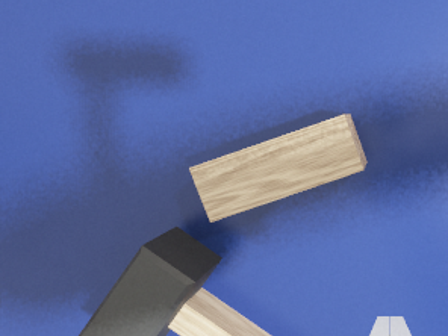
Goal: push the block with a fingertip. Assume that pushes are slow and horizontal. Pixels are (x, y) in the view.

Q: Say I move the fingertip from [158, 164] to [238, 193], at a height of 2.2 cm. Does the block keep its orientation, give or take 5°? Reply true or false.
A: false
